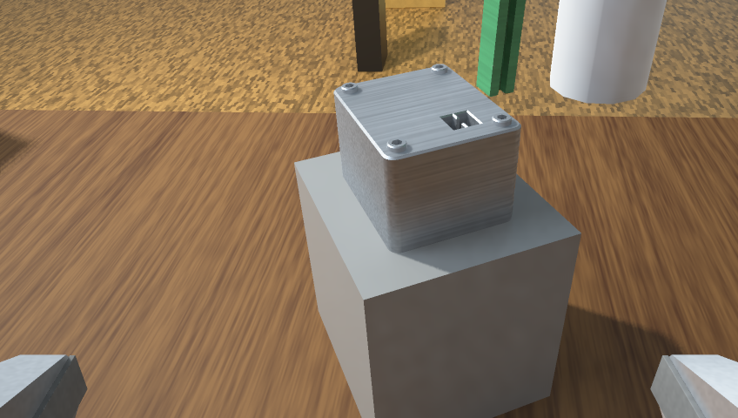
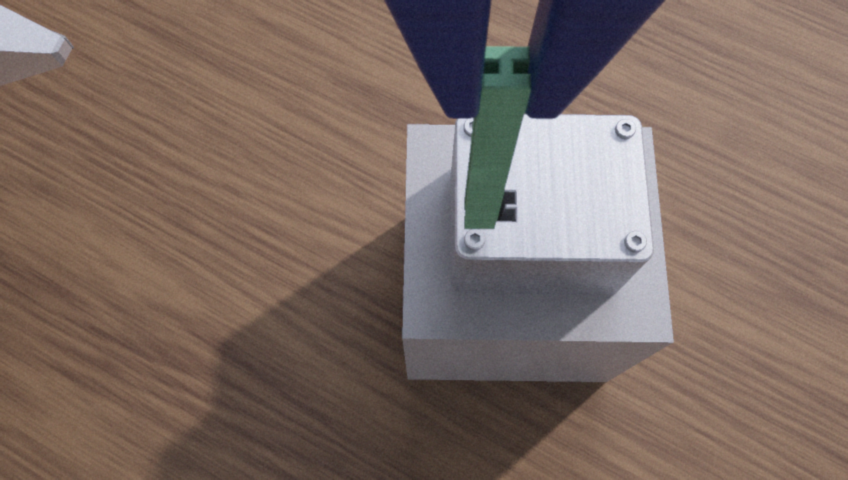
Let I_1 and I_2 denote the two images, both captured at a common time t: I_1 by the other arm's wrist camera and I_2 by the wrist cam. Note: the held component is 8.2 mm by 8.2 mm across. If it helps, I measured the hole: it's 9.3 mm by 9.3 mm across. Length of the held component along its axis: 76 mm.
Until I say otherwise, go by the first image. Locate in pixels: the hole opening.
(460, 119)
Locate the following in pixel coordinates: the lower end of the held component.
(494, 89)
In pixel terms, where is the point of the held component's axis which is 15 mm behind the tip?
(500, 41)
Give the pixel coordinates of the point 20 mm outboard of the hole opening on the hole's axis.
(462, 60)
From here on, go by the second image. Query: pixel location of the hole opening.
(499, 205)
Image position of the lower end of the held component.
(479, 215)
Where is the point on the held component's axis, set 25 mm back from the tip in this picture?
(485, 180)
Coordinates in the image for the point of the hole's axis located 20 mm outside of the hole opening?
(507, 177)
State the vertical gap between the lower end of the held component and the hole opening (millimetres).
11.6
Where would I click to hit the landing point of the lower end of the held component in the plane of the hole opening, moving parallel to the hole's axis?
(475, 230)
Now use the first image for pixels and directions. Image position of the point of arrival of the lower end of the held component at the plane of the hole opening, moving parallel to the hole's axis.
(492, 123)
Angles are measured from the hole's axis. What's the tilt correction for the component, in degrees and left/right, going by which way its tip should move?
2° right
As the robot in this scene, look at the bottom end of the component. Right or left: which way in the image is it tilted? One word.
left
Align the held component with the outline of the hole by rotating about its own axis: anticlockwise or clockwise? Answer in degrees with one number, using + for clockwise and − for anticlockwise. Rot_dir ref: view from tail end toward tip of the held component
0
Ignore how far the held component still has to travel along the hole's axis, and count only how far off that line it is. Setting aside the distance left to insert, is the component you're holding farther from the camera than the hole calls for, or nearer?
Nearer
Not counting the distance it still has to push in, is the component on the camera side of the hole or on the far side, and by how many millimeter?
On the camera side, 2.2 mm.
